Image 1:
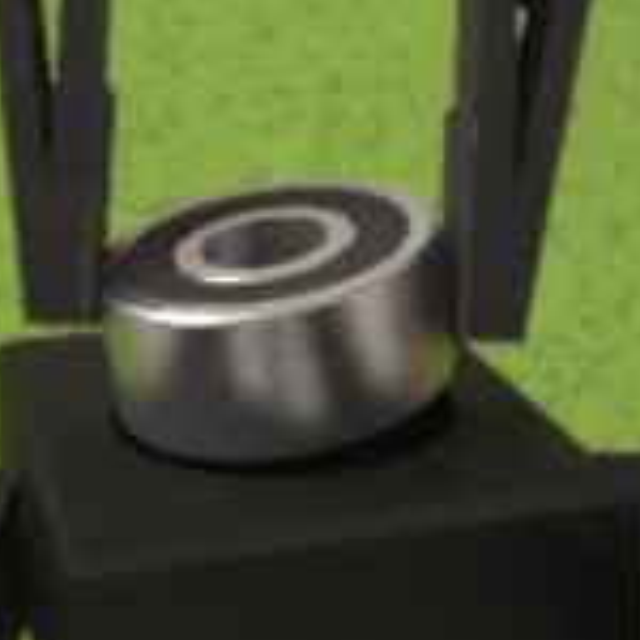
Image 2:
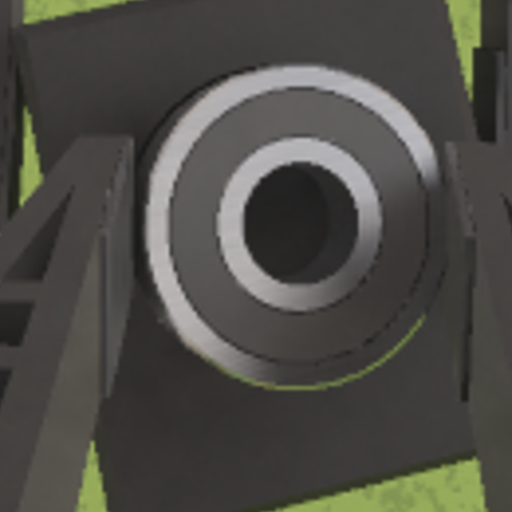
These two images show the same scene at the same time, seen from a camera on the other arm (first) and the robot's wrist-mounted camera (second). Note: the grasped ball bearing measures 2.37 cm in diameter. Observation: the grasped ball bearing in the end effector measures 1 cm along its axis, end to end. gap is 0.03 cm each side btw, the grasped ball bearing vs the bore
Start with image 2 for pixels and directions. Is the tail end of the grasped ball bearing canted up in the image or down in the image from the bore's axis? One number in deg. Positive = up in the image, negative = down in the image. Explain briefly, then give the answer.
Leading end at (275, 219)
10 mm back along its center line: (301, 223)
If it were straight, that would be at (283, 238)
The difference has a component of 14.7 px up in the image
At about 13.75 px/mm, that's 14.7 / 13.75 = 1.1 mm
Its tail end leans asin(1.1 / 10) = 6° that way, so its leading end points down in the image
Answer: 6

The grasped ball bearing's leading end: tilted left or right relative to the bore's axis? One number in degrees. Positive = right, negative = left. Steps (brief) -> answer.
Leading end at (275, 219)
10 mm back along its center line: (301, 223)
If it were straight, that would be at (283, 238)
The difference has a component of 17.2 px right
At about 13.34 px/mm, that's 17.2 / 13.34 = 1.3 mm
Its tail end leans asin(1.3 / 10) = 7° that way, so its leading end points left
Answer: -7

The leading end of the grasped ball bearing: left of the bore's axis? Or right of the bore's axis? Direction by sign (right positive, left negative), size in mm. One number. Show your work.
Leading end at (275, 219), bore at (273, 215)
Gap along the axis ≈ 2.6 mm
Pushed straight in, it lands at (273, 215)
Its miss has a component of 0.0 px right
Scale that way ≈ 12.17 px/mm
Offset = 0.0 / 12.17 = 0.0 mm
Answer: 0.0
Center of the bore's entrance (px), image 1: (286, 409)
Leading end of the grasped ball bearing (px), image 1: (285, 373)
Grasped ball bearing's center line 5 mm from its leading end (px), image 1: (274, 308)
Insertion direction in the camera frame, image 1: [0.02, 0.99, 0.16]
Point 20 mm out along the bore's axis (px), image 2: (291, 254)
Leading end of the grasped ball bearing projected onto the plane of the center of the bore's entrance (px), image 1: (286, 409)

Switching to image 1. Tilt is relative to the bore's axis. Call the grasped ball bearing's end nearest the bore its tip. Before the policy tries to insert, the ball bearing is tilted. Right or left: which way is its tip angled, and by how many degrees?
Right, 7 degrees

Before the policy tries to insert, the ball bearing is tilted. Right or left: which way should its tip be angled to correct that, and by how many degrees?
Left, 7 degrees
